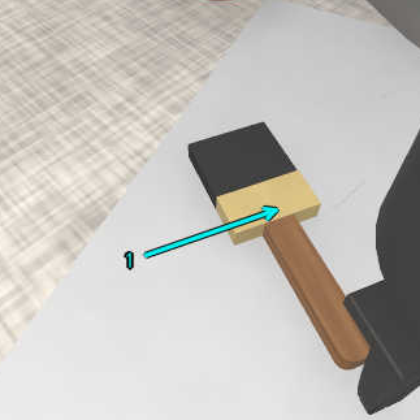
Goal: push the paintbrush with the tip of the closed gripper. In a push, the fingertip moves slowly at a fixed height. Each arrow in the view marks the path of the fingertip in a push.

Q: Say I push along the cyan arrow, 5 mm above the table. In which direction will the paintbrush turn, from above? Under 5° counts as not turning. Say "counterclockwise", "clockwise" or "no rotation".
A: no rotation
